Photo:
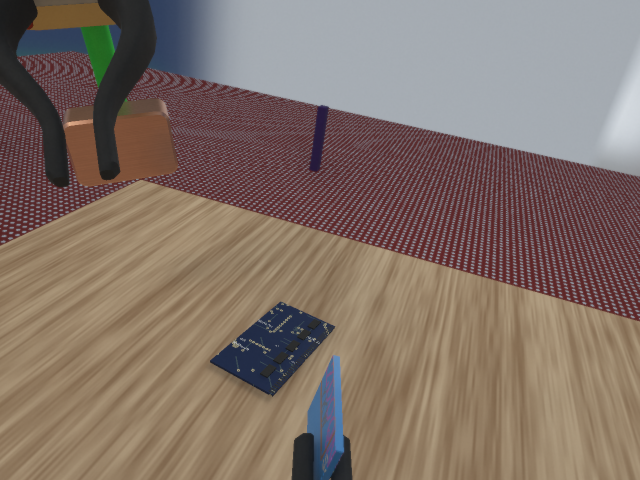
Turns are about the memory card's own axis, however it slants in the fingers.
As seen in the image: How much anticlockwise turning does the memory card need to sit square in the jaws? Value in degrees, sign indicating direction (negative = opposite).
18
